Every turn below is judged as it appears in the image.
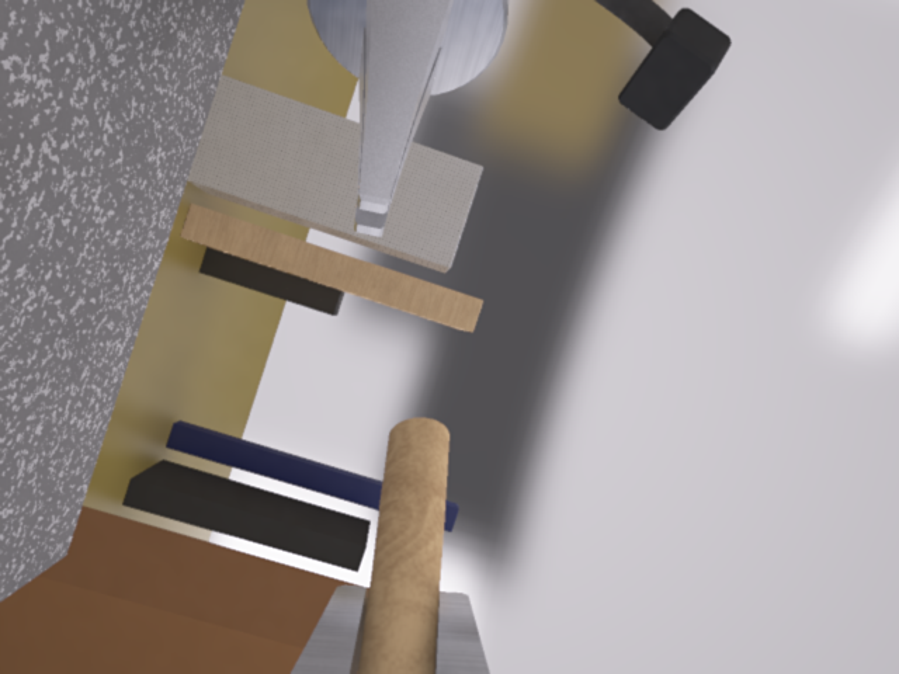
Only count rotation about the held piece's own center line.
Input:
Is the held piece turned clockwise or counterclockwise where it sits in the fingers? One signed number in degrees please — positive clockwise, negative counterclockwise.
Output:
12
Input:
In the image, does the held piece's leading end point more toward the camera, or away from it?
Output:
Away
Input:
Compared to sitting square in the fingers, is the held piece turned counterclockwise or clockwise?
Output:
Clockwise
